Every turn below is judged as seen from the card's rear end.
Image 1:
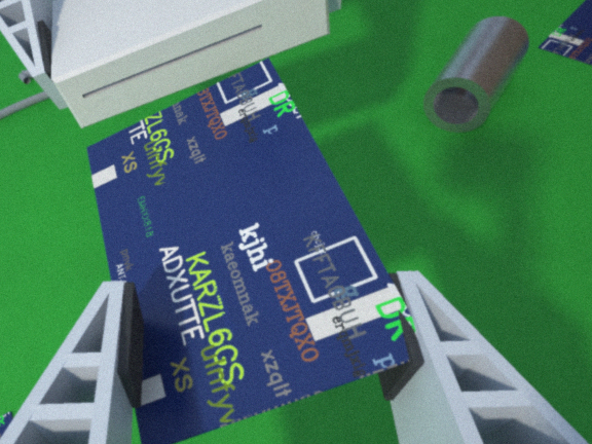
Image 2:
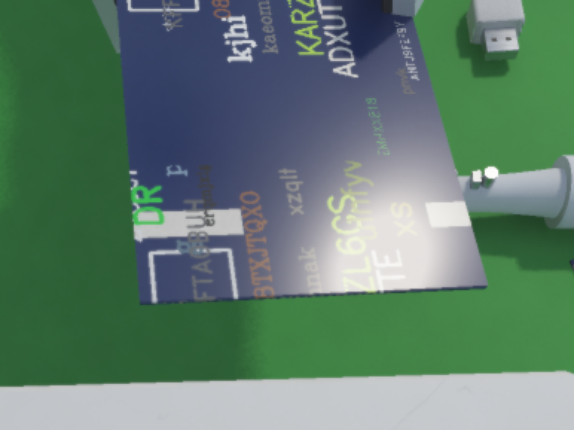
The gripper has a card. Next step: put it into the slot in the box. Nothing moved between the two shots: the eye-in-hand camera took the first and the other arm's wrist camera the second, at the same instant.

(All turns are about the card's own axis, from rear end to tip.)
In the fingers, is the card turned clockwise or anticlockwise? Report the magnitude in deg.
Anticlockwise, 18°
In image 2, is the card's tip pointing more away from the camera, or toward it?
Toward
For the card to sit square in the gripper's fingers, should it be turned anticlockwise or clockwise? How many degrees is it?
Clockwise, 18°
